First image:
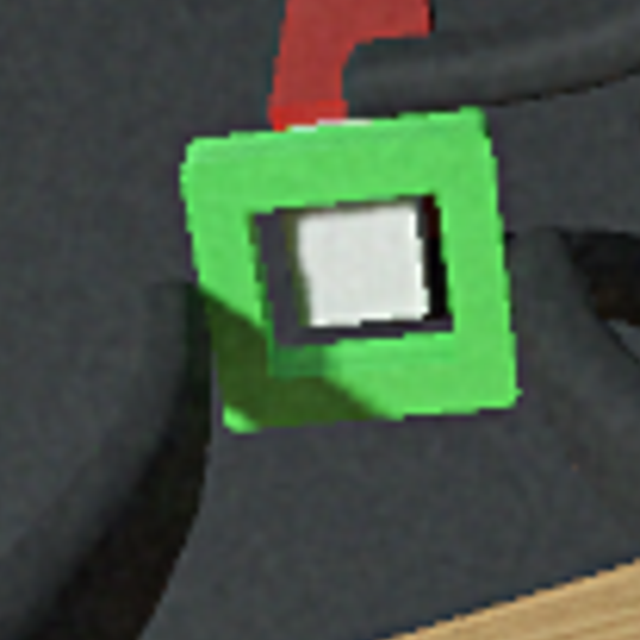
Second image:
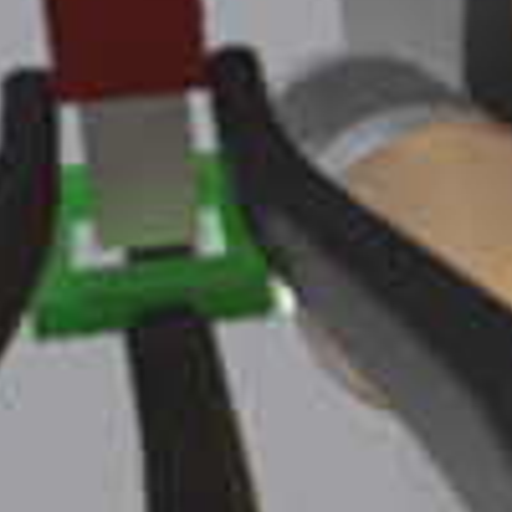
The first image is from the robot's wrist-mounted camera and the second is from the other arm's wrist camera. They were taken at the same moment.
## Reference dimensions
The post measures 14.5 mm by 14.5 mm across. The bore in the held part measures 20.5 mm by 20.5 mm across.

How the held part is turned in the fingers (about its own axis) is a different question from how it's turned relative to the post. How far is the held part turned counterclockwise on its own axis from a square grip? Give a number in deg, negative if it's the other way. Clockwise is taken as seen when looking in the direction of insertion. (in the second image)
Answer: -0.1

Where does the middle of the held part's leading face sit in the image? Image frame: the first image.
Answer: (354, 259)

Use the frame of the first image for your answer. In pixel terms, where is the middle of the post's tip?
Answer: (355, 263)

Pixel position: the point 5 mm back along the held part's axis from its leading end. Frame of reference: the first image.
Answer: (353, 280)

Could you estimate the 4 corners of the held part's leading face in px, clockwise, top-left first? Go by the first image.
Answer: (186, 140), (487, 107), (515, 373), (232, 399)

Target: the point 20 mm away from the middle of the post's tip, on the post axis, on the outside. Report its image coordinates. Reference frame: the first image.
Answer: (350, 355)

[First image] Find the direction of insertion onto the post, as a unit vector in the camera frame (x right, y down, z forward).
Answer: [0.06, -0.40, 0.91]

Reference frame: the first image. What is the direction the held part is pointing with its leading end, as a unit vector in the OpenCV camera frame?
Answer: [0.07, -0.41, 0.91]

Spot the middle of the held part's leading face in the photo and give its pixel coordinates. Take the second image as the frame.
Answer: (142, 217)

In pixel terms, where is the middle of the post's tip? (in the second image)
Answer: (146, 216)

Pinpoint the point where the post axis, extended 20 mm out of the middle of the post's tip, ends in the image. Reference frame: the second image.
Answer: (158, 332)

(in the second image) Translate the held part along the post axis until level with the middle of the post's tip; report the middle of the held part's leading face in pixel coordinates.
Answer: (141, 216)

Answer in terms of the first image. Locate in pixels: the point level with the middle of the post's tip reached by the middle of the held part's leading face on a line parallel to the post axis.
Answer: (354, 258)
